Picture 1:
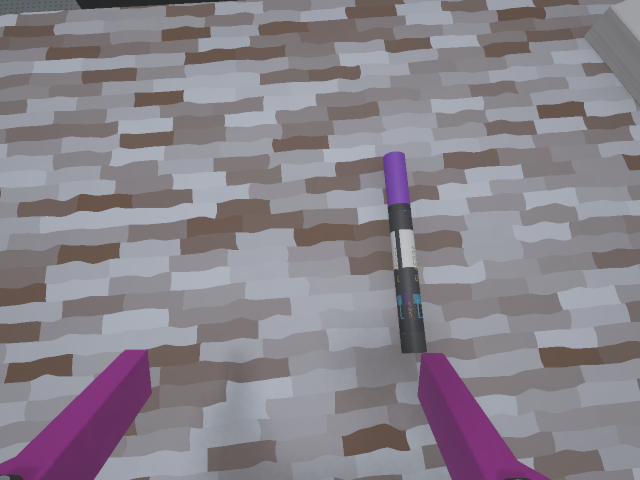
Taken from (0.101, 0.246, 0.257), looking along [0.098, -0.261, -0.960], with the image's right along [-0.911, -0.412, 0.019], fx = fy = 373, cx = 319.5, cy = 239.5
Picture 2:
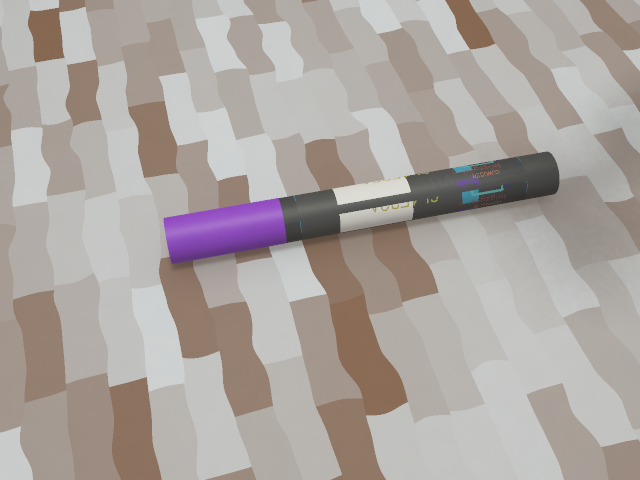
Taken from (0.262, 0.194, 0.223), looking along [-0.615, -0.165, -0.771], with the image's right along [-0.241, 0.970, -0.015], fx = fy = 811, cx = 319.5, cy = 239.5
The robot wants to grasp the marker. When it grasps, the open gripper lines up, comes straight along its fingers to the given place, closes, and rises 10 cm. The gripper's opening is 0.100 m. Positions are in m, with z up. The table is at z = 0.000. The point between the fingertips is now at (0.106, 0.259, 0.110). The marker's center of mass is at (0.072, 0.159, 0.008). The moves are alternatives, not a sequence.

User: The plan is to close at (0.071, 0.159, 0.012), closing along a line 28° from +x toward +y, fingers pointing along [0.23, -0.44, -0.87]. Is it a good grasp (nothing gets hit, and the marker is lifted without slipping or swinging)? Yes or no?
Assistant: Yes

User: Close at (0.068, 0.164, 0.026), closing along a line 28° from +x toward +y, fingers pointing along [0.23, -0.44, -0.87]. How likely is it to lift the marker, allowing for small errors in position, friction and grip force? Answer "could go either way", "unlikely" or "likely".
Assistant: unlikely

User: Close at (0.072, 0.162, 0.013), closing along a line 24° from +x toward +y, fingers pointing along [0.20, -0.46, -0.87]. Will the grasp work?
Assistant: Yes

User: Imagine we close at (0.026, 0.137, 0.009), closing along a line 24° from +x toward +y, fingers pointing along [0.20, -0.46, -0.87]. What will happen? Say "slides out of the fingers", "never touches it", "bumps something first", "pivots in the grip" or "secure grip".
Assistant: bumps something first
